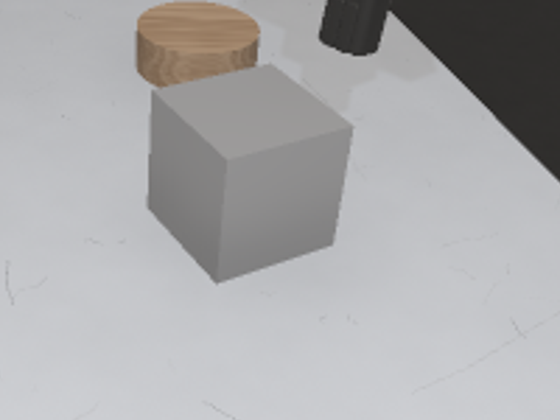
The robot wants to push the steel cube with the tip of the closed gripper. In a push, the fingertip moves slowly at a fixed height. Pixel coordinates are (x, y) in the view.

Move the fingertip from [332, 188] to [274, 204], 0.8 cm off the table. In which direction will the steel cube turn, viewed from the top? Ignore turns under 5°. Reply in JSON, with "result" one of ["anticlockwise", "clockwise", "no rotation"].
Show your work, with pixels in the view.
In the view, it goes mostly left.
The center of mass is at [244, 169]. Projected to the push's height, it's at [240, 210].
The push's line passes through the center of mass.
Pushing left, through the center of mass, slides it with almost no turn.
Answer: {"result": "no rotation"}
